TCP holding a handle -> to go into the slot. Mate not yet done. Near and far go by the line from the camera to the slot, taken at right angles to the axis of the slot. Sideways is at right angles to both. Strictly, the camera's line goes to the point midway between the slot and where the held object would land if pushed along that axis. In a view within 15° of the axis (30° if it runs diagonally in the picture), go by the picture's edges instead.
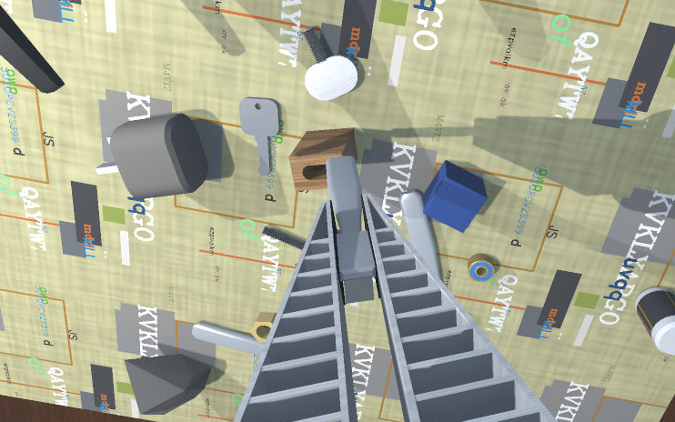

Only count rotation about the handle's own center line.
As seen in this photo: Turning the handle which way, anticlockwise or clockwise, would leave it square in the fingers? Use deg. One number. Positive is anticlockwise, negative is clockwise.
3.6

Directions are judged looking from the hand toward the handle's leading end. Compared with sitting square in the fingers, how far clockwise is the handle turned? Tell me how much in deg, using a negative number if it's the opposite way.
3.6
